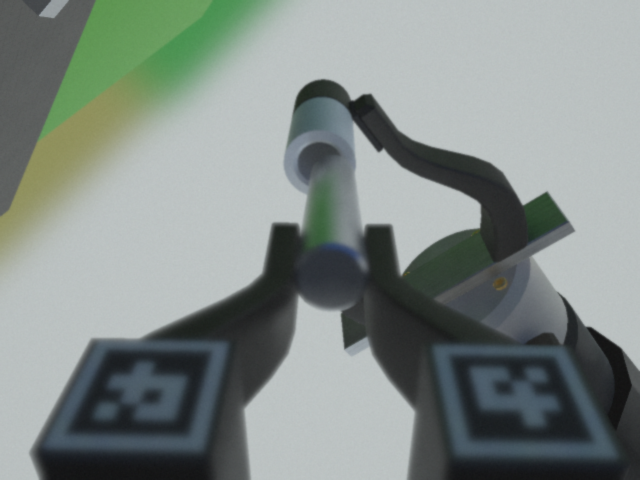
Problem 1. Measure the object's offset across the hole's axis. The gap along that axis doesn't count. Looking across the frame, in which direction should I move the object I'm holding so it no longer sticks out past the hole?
To the left.
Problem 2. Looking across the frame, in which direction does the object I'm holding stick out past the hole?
To the right.
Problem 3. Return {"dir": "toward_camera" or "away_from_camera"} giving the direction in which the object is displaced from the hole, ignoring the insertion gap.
{"dir": "away_from_camera"}
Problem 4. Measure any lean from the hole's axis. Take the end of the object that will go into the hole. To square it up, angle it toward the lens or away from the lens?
Toward the lens
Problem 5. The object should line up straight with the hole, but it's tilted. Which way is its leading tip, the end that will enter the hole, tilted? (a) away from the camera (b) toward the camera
a
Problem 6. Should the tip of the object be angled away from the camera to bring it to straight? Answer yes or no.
no
